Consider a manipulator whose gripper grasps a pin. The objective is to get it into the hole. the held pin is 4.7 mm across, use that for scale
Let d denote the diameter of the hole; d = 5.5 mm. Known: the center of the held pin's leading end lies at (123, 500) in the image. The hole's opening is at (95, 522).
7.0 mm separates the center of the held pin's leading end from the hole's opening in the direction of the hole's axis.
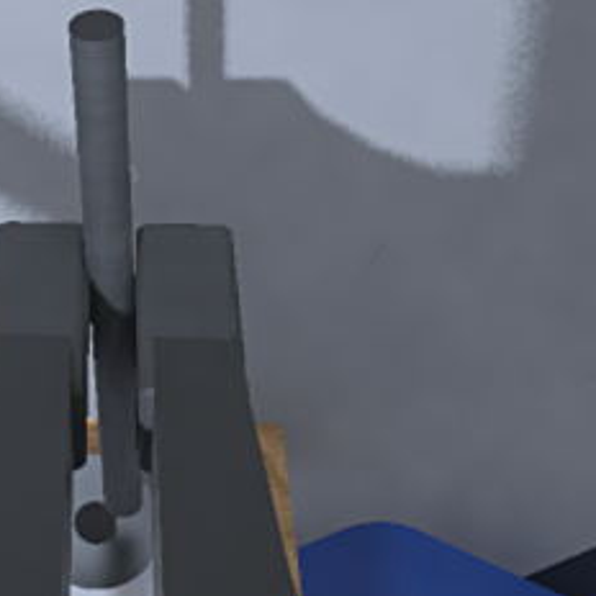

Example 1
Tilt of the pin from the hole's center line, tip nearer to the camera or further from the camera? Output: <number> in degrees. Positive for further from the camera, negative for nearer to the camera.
-6
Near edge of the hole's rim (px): (95, 544)
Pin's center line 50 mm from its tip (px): (106, 198)

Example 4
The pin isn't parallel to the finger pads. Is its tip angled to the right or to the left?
Right

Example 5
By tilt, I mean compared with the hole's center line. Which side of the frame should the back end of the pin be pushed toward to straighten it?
Right

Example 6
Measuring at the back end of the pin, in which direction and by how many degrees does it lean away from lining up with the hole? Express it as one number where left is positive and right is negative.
+2°
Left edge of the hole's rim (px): (73, 521)
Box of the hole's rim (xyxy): [73, 501, 117, 544]
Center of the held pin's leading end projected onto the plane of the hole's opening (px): (122, 526)
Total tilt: 6°
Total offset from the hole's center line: 3.4 mm
